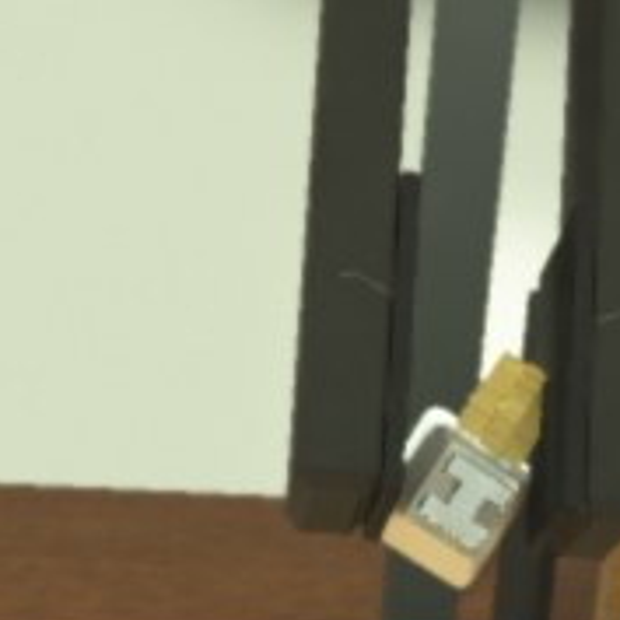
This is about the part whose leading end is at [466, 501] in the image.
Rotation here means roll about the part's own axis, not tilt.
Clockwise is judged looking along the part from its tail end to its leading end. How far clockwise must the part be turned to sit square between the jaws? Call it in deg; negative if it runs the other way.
+28
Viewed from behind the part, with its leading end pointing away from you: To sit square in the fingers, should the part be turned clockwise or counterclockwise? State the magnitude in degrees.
28 degrees clockwise
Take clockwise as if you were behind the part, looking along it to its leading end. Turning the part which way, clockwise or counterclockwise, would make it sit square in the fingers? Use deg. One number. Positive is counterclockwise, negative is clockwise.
-28
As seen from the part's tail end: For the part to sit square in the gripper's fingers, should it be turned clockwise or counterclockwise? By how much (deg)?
28 degrees clockwise
